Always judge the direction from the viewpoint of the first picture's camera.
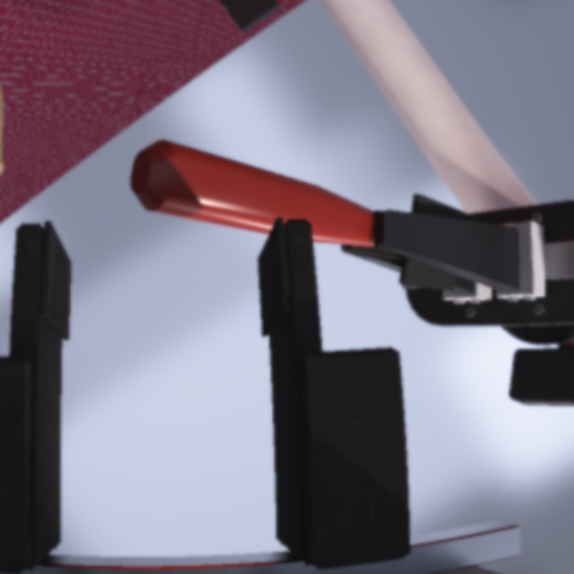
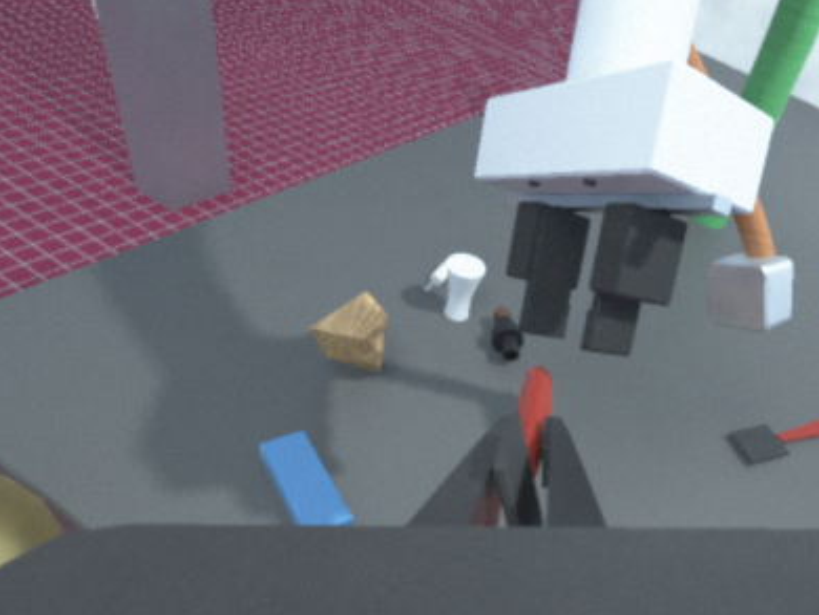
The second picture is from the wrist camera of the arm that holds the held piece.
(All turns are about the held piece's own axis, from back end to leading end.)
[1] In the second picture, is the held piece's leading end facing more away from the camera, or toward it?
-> away
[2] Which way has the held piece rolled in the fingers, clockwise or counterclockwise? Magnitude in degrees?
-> clockwise, 12°
